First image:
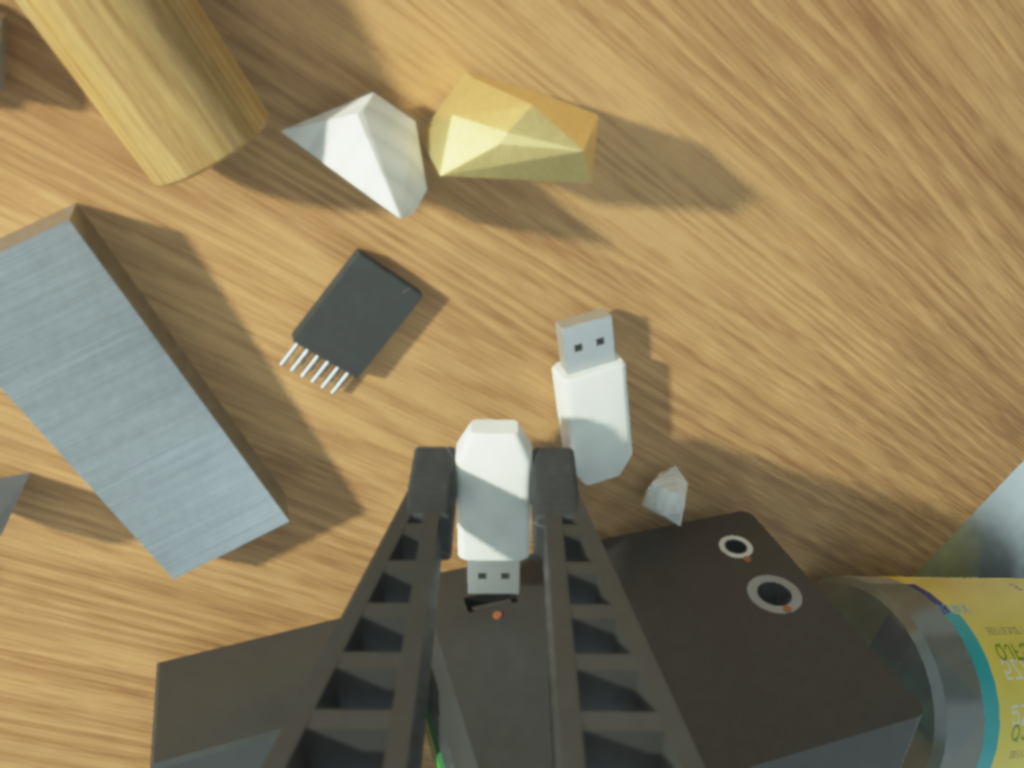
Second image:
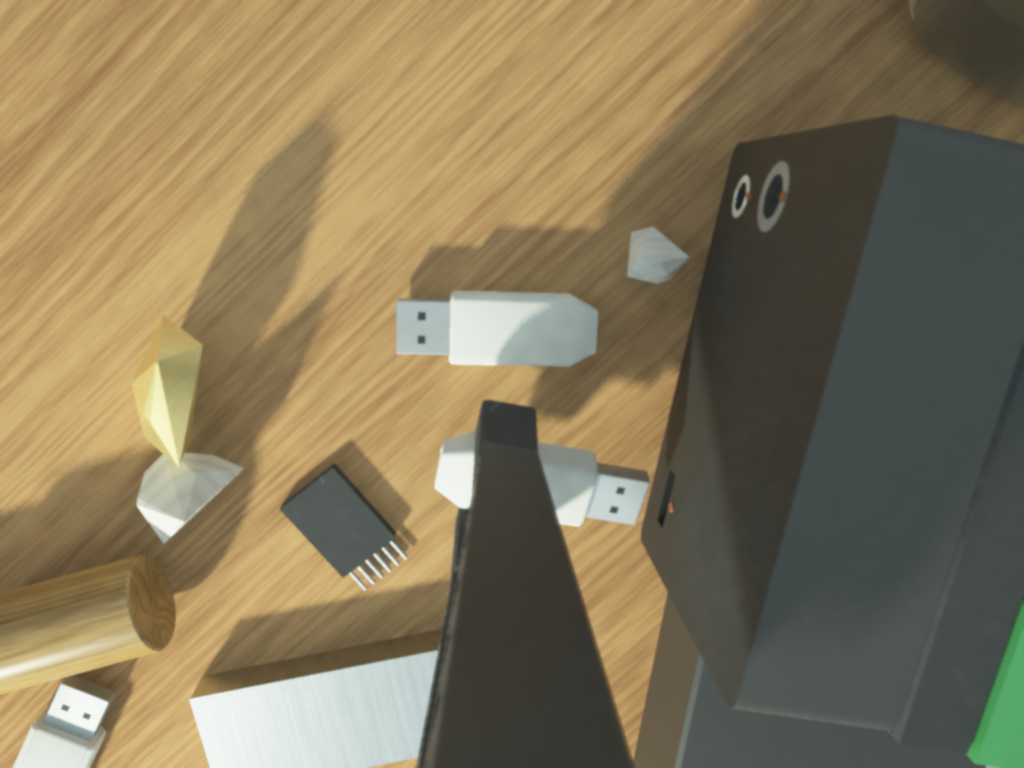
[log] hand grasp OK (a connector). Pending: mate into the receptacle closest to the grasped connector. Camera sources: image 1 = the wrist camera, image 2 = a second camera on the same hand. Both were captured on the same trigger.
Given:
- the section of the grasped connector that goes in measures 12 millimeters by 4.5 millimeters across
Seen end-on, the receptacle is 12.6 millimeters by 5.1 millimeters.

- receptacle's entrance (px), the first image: [491, 599]
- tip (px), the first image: [493, 587]
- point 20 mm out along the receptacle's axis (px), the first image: [491, 535]
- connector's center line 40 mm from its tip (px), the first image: [494, 445]
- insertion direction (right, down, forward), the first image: [-0.01, 0.87, 0.50]
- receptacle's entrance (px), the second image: [666, 498]
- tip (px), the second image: [641, 498]
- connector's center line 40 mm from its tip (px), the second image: [461, 468]
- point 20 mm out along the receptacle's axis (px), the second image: [578, 484]
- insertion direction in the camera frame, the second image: [0.98, 0.17, 0.10]
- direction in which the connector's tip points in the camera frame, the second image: [0.98, 0.17, 0.10]
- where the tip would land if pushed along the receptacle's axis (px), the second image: [668, 502]
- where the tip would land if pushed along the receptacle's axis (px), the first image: [493, 607]
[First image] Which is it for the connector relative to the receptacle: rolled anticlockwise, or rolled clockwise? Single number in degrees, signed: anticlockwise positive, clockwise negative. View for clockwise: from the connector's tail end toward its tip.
-17
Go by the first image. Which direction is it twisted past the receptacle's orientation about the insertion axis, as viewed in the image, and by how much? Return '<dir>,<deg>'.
clockwise,17
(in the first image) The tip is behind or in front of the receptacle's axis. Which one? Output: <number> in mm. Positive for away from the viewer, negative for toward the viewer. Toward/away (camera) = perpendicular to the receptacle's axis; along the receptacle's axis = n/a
-2.4
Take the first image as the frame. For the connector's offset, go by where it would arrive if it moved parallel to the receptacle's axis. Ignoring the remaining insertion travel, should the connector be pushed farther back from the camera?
Yes.
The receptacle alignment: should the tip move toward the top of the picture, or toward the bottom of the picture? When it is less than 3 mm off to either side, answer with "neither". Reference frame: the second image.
neither
